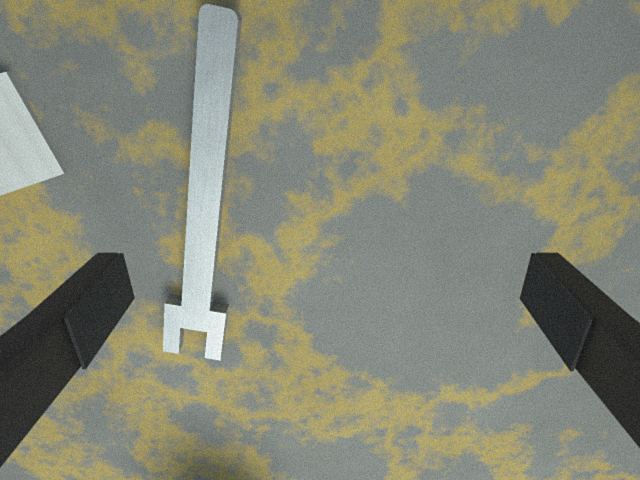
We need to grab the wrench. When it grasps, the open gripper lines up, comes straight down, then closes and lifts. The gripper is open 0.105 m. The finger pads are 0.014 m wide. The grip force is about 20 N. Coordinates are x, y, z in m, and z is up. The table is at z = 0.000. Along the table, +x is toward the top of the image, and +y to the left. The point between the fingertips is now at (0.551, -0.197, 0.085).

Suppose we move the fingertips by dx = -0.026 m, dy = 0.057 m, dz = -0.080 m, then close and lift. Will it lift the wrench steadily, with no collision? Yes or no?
Yes

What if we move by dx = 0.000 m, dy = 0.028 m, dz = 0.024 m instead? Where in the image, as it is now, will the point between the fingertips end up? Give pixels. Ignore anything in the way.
(196, 336)

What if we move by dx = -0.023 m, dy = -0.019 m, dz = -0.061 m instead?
(370, 243)

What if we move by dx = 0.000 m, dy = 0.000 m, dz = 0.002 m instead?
(325, 279)

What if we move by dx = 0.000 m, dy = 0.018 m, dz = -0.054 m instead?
(277, 198)

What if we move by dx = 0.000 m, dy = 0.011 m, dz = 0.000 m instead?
(282, 275)

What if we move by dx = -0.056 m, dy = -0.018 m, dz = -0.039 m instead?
(368, 338)

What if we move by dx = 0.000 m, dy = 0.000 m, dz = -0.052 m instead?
(325, 200)

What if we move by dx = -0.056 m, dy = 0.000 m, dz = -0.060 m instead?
(325, 308)
